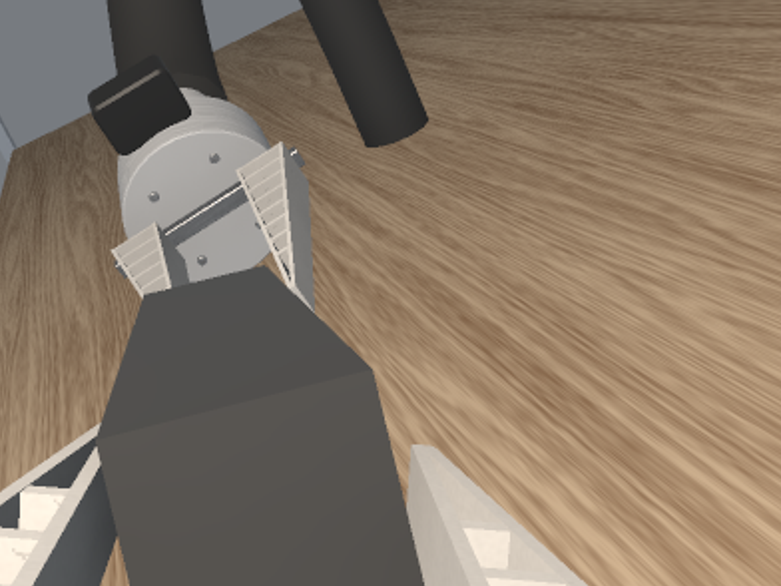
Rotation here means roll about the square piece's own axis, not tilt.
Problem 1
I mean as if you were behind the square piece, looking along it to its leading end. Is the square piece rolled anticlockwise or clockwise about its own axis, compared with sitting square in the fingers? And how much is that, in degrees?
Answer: anticlockwise, 17 degrees

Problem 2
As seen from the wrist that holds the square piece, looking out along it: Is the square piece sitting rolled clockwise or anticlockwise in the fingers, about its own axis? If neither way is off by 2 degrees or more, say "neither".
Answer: anticlockwise
